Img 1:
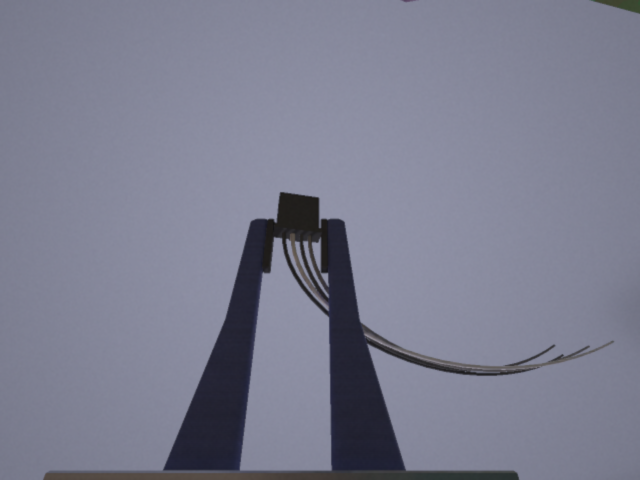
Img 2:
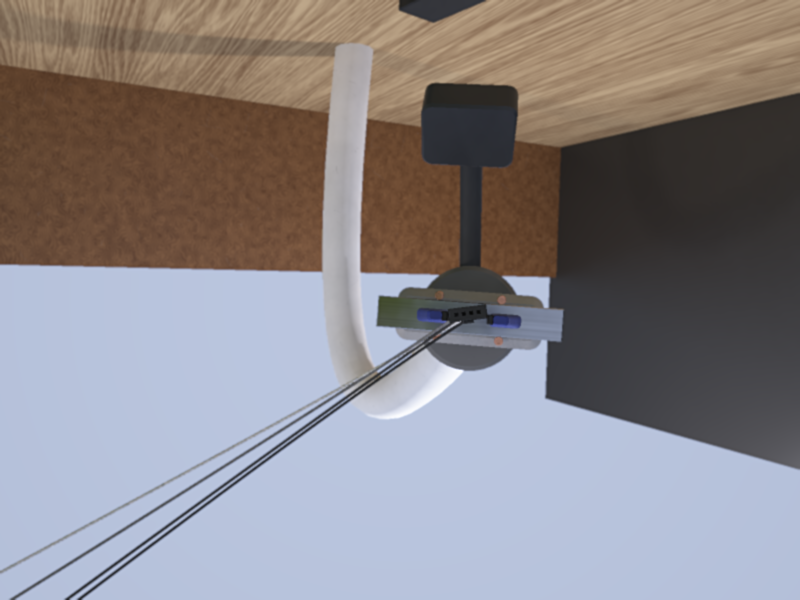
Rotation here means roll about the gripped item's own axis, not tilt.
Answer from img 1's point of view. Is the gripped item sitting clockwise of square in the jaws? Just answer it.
yes
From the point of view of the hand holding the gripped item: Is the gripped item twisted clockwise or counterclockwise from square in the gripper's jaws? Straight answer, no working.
clockwise
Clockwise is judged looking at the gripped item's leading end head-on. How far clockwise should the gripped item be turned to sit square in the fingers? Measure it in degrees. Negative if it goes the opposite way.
11.5
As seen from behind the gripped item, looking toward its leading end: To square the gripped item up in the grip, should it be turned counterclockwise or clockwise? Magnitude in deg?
counterclockwise, 11.5°
